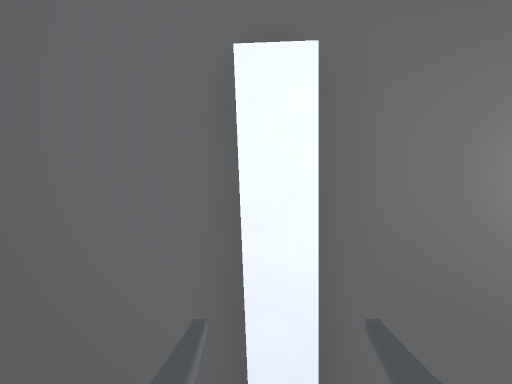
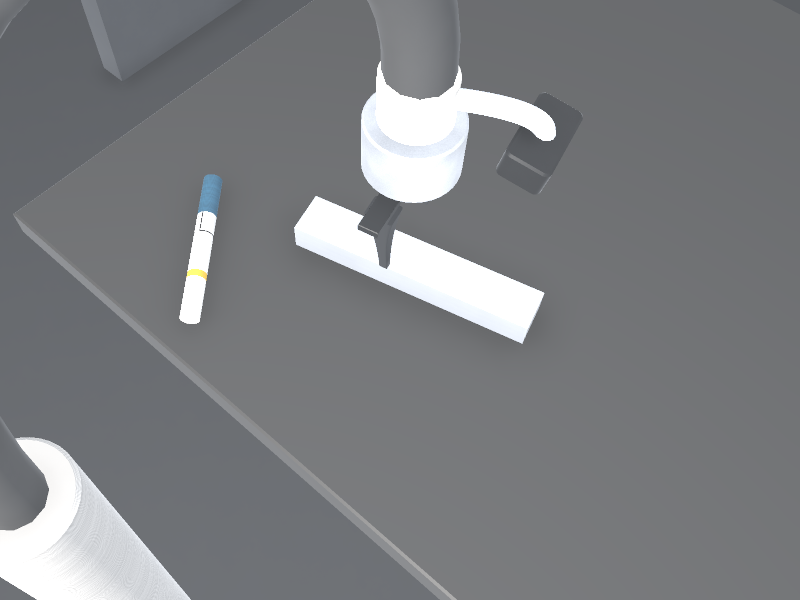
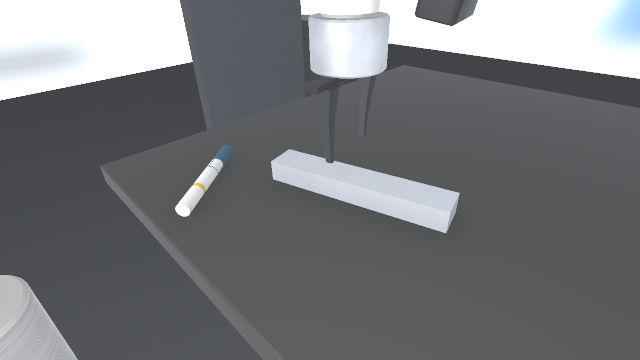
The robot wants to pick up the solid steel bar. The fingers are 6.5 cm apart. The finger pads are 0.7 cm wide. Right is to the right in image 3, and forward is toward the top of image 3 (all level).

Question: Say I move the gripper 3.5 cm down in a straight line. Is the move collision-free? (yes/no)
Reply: yes
